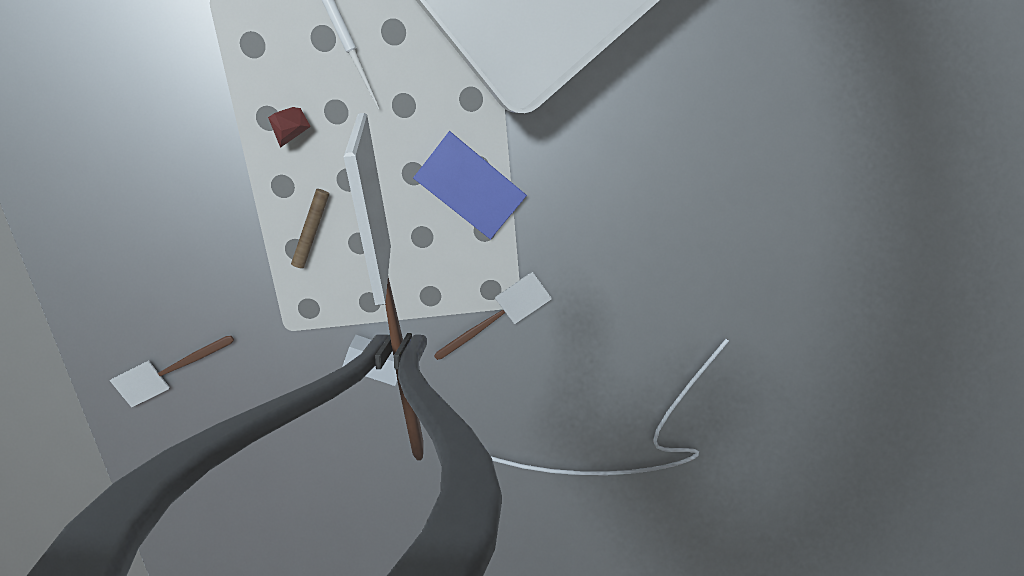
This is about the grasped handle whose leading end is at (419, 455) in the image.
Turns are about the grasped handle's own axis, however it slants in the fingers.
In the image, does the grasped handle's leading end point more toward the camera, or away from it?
Away
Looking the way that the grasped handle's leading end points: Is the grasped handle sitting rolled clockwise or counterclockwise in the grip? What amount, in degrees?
8° counterclockwise
